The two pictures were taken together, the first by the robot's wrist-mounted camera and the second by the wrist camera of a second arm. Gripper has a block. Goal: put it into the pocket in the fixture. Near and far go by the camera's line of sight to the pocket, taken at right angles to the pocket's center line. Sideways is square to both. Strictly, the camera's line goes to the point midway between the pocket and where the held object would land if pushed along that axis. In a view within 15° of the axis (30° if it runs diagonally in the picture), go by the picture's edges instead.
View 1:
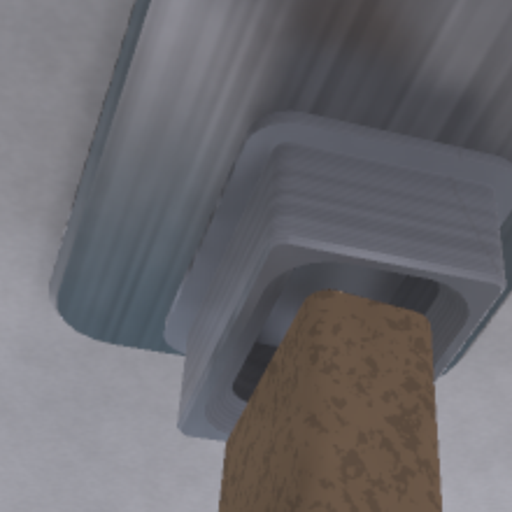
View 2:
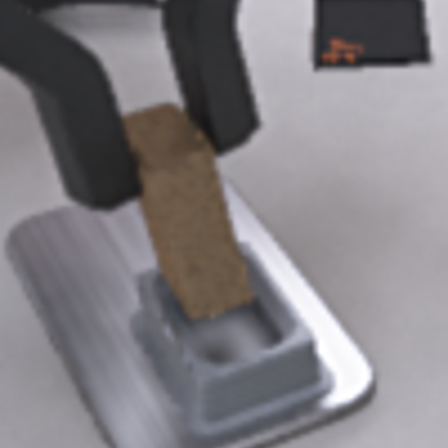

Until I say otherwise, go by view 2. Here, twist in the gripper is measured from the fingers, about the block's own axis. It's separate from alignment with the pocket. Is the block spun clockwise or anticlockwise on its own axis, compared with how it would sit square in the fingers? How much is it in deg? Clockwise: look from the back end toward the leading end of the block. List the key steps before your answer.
Across its leading end, its midline runs from [178, 292] to [231, 273]
Square in the fingers, that would run from [182, 295] to [227, 270]
So it's rolled about 20° clockwise
Answer: 20° clockwise
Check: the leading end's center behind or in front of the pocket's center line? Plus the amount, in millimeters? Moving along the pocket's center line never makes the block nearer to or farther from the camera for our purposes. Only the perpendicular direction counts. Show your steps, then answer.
View 2: leading end at [205, 282], pocket at [223, 304]
View 1: leading end at [324, 381], pocket at [330, 365]
Let g be the gap along the axis, d the offset away from view 2's camera, and s the offset to the right in view 2
s ≈ -1.9 mm
In view 2 it looks 3.7 mm out along the axis: 0.78 g + 0.62 d = 3.7
In view 1 it looks 1.0 mm out along the axis: 0.87 g - 0.42 d + 0.27 s = 1.0
Solving: g = 2.9 mm, d = 2.4 mm
Answer: 2.4 mm behind
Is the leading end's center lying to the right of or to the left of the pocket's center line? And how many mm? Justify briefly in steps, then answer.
Leading end at [205, 282], pocket at [223, 304]
Gap along the axis ≈ 2.9 mm
Pushed straight in, it lands at [208, 298]
Its miss has a component of 13.9 px to the left
Scale that way ≈ 7.24 px/mm
Offset = 13.9 / 7.24 = 1.9 mm
Answer: 1.9 mm left
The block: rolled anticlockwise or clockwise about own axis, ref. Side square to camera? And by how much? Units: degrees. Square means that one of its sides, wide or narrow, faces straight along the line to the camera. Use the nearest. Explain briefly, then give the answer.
Across its leading end, its midline runs from [178, 292] to [231, 273]
Square to the camera, that would run from [177, 290] to [232, 275]
So it's rolled about 8° anticlockwise
Answer: 8° anticlockwise
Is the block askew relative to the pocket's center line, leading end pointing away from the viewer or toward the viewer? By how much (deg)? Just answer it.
6° toward
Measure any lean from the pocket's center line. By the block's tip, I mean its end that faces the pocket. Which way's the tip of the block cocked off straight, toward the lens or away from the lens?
Toward
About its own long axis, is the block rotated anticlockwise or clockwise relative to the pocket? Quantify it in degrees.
3° clockwise
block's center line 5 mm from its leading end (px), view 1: [322, 443]
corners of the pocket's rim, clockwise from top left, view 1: [303, 273], [452, 300], [353, 442], [222, 423]
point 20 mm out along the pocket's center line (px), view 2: [203, 193]
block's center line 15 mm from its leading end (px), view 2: [179, 194]
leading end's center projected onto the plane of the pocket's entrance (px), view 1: [325, 344]
